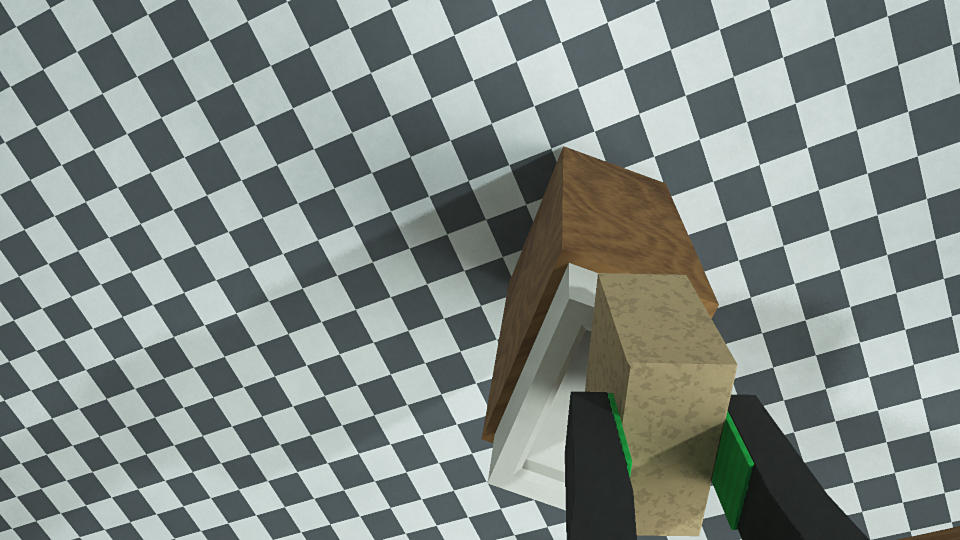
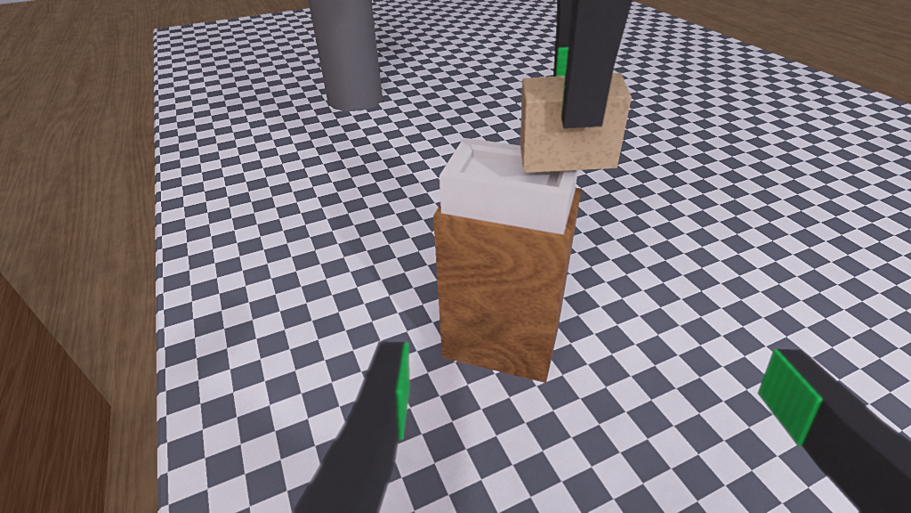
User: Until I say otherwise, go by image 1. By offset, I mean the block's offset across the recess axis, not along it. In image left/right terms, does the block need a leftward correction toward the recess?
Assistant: Yes
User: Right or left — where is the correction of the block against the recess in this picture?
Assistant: Left
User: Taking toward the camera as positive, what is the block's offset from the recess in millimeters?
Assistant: 19.0 mm
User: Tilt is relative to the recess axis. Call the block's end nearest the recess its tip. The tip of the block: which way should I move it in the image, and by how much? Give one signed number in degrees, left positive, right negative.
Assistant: -6°
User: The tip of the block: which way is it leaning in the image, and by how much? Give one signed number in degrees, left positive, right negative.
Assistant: 6°
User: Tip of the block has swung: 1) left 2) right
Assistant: 1
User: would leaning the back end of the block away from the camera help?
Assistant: no
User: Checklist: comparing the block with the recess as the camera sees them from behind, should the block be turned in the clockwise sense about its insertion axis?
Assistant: Yes
